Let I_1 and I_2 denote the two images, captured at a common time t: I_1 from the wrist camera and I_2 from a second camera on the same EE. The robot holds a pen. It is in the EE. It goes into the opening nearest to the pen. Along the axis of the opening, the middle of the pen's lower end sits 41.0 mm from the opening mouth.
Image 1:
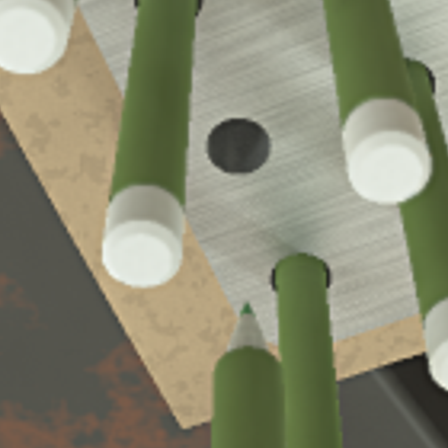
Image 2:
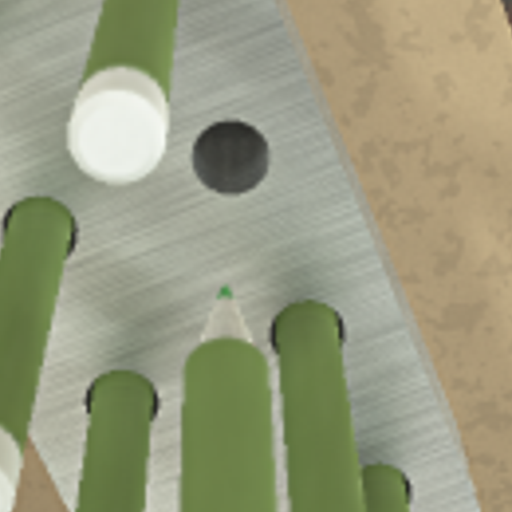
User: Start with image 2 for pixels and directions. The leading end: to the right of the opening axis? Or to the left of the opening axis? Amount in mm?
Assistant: left, 0.9 mm
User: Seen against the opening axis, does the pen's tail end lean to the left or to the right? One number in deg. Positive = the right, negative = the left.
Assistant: 0
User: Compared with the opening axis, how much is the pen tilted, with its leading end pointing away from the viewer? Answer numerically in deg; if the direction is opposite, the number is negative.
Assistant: -6
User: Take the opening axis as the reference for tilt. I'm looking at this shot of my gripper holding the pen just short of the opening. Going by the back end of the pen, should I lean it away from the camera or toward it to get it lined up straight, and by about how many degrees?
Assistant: Toward the camera, 6°
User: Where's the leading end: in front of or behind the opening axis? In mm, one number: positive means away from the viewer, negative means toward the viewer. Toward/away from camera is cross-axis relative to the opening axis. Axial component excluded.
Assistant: 0.0
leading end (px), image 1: (247, 305)
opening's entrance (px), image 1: (238, 146)
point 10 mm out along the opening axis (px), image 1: (238, 180)
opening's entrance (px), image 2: (230, 157)
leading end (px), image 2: (225, 288)
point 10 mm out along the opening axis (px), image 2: (231, 184)
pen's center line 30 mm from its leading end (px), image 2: (227, 457)
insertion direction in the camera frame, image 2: [-0.01, -0.35, 0.94]
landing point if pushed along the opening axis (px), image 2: (223, 157)
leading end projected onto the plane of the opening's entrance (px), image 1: (244, 146)
